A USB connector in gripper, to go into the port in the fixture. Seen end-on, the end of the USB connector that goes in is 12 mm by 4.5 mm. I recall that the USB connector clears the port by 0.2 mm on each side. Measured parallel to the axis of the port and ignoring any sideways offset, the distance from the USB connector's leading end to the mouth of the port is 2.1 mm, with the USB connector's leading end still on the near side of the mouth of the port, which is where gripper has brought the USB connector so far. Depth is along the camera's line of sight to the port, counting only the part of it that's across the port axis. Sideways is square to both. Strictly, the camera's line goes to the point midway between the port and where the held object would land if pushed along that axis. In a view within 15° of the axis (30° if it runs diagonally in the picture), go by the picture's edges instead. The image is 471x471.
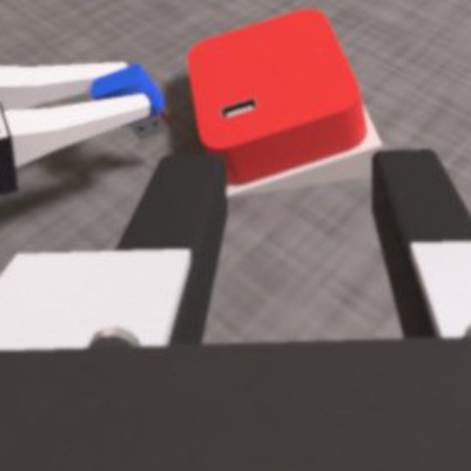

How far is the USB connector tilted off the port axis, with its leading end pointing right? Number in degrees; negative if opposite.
8

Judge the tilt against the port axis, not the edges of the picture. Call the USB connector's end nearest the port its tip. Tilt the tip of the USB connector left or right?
Left

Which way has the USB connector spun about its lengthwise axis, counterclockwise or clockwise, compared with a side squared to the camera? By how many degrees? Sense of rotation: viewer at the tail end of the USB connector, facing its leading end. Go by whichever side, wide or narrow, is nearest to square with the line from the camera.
Clockwise, 26°

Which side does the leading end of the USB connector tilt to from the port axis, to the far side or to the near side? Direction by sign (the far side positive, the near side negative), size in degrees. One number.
4

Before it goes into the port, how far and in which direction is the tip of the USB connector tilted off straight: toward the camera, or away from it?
4° away from the camera

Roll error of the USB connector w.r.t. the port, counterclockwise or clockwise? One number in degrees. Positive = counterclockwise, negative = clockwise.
-4

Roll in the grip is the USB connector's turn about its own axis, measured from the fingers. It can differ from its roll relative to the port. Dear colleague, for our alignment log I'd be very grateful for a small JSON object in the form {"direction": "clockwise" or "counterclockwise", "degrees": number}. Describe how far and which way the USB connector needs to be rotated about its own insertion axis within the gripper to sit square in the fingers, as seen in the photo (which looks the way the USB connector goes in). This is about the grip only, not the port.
{"direction": "counterclockwise", "degrees": 20}
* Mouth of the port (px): (238,108)
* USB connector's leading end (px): (155,130)
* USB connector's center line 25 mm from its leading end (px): (121,88)
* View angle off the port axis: 48°
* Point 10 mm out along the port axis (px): (231,88)
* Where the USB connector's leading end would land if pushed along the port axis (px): (157,134)
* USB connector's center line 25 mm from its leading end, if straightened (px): (130,80)
